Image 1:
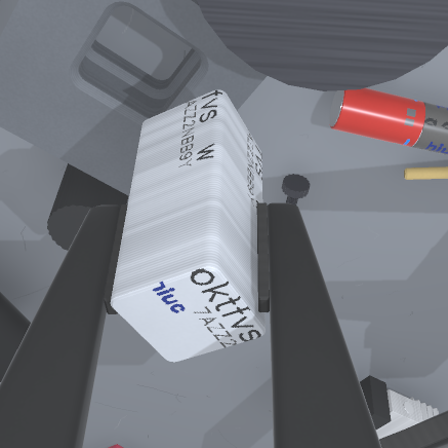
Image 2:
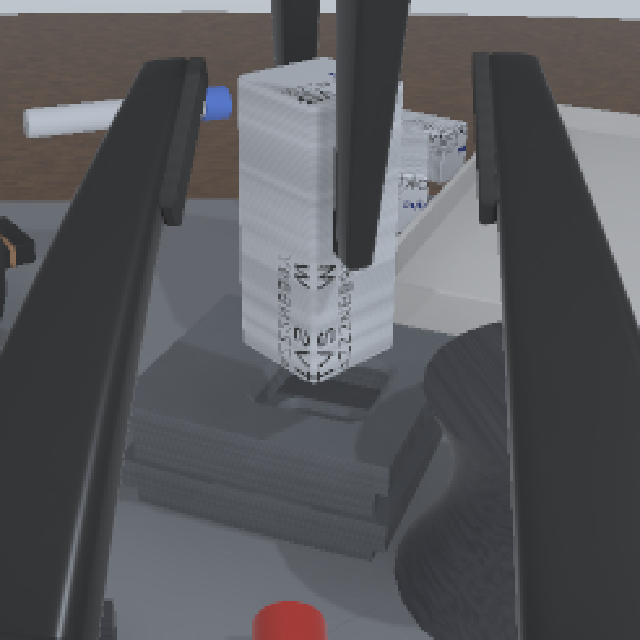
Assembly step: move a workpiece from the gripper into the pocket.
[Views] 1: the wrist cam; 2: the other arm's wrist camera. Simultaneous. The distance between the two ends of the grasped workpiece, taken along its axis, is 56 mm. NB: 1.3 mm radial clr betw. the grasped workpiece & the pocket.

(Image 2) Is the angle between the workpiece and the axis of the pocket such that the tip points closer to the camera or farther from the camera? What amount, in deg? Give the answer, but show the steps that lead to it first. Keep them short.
If it were straight, the workpiece would be seen about 61° from end-on
It's seen about 59° from end-on
Its back end leans 61 - 59 = 2° closer to the camera, so its tip points farther from the camera
Final answer: 2 degrees farther

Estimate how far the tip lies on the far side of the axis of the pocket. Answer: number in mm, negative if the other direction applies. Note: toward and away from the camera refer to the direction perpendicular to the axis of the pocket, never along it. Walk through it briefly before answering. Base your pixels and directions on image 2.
Image 2: tip at (317, 344), pocket at (323, 380)
Image 1: tip at (203, 139), pocket at (138, 70)
Let g be the gap along the axis, d the offset away from image 2's camera, and s the offset to the right in image 2
s ≈ -1.5 mm
In image 2 it looks 7.5 mm out along the axis: 0.86 g + 0.51 d = 7.5
In image 1 it looks 19.6 mm across the axis (right is positive): -1.0 d - 0.06 s = 19.6
Solving: g = 20.3 mm, d = -19.5 mm
Final answer: -19.5

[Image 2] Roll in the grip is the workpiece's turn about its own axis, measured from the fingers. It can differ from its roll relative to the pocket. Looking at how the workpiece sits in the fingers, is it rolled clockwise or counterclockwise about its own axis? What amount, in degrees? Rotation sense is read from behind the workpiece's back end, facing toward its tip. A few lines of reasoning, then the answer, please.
Across its tip, its midline runs from (276, 362) to (356, 326)
Square in the fingers, that would run from (265, 351) to (368, 336)
So it's rolled about 25° counterclockwise
Final answer: 25 degrees counterclockwise

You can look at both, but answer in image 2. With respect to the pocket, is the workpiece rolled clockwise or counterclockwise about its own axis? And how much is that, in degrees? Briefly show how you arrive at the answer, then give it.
Across its tip, its midline runs from (276, 362) to (356, 326)
Matched to the pocket, that would run from (297, 370) to (335, 319)
So it's rolled about 27° clockwise
Final answer: 27 degrees clockwise

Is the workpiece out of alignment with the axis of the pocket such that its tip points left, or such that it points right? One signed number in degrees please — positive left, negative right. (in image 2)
-1

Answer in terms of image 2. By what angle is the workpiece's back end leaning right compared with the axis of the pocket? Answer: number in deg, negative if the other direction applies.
-1
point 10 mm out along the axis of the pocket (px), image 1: (132, 91)
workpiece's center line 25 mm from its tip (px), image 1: (198, 208)
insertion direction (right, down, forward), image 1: [0.02, -0.72, 0.69]
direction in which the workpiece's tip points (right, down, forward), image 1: [-0.01, -0.73, 0.68]
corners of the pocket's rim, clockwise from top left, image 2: (292, 345), (393, 365), (358, 420), (249, 396)
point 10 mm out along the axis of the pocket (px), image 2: (324, 342)
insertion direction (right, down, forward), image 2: [-0.06, 0.95, 0.30]
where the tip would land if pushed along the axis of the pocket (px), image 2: (316, 426)
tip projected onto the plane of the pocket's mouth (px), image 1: (209, 94)
